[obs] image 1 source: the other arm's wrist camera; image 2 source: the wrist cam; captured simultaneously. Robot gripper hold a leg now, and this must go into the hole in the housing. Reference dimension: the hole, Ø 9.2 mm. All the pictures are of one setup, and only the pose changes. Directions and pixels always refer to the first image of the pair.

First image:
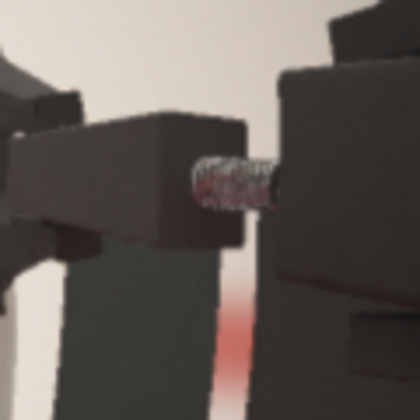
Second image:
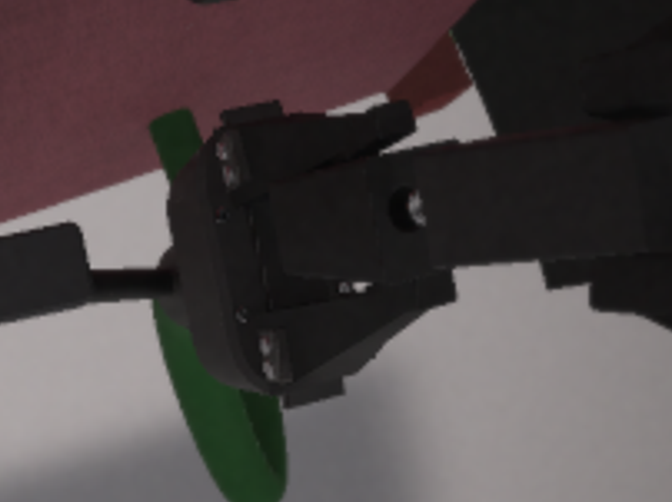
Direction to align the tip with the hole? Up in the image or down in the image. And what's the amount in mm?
0.0 mm

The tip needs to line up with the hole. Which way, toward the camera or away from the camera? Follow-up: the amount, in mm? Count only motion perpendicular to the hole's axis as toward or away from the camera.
0.0 mm

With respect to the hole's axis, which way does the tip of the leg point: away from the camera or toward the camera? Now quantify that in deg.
0.0 degrees

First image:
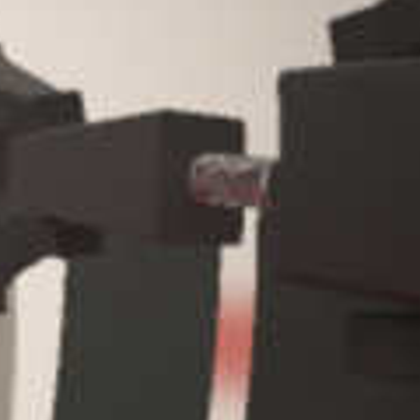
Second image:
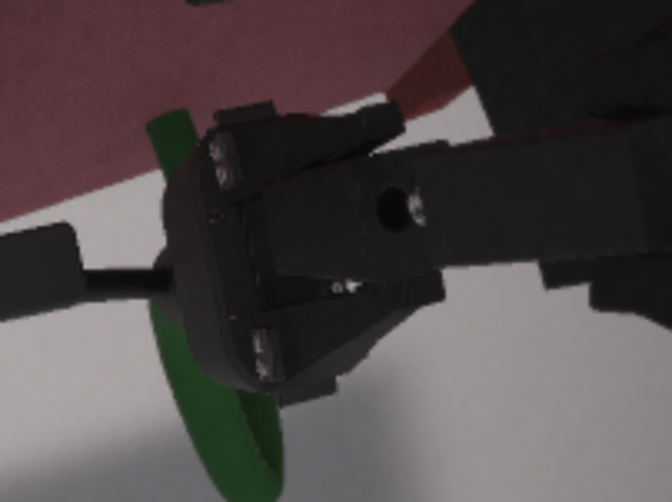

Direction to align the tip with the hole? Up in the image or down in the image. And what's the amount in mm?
0.4 mm down

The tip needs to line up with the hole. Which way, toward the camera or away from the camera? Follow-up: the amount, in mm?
1.8 mm toward

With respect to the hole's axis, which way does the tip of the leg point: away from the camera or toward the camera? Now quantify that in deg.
0.0 degrees

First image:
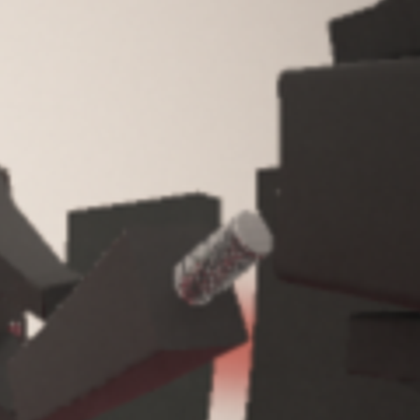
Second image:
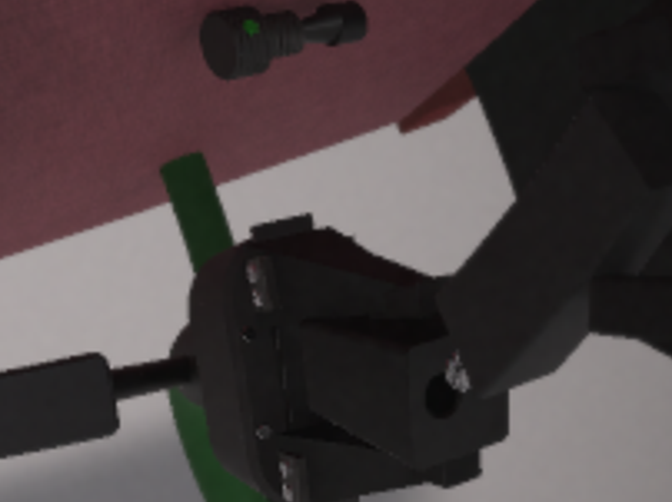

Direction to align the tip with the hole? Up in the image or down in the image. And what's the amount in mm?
6.9 mm up

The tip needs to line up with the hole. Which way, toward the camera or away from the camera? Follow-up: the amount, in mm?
1.6 mm away

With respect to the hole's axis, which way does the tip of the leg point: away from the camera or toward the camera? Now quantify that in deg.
2.6 degrees toward

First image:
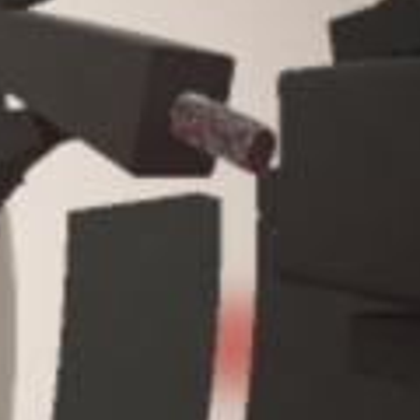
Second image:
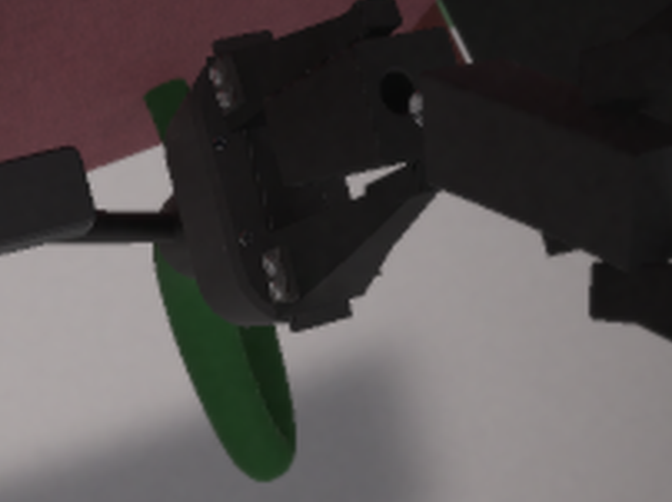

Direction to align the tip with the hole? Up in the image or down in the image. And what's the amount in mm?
5.0 mm down

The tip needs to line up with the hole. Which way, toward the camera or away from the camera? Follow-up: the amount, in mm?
0.9 mm away

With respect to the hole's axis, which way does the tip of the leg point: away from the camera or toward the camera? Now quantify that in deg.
3.8 degrees away

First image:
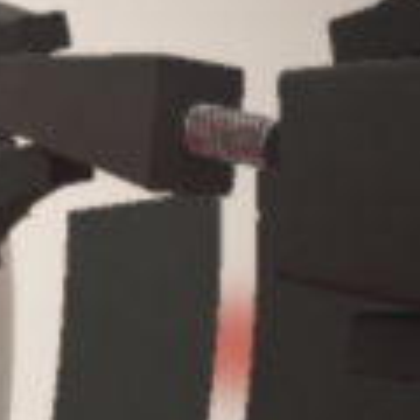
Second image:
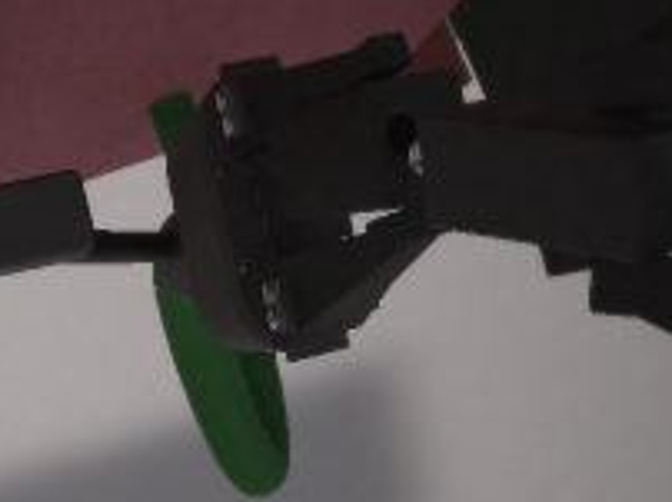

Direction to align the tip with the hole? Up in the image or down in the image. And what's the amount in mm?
5.7 mm down

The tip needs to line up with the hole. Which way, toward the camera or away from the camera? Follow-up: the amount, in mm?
1.0 mm away

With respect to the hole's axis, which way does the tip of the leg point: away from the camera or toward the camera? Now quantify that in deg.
1.7 degrees away
